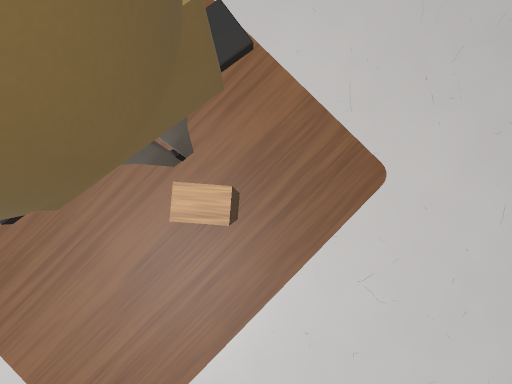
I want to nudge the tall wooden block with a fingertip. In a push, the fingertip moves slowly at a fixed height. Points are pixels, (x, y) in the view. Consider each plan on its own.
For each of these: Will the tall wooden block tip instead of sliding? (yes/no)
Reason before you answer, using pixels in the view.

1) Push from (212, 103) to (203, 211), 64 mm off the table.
Center of mass: (211, 204)
The push is 64 mm up, and the edge of the base is 9 mm past the center of mass.
Tipping takes table friction over about 0.1, and most tables have more.
Answer: yes

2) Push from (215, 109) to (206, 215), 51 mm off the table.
Center of mass: (211, 204)
The push is 51 mm up, and the edge of the base is 9 mm past the center of mass.
Tipping takes table friction over about 0.2, and most tables have more.
Answer: yes
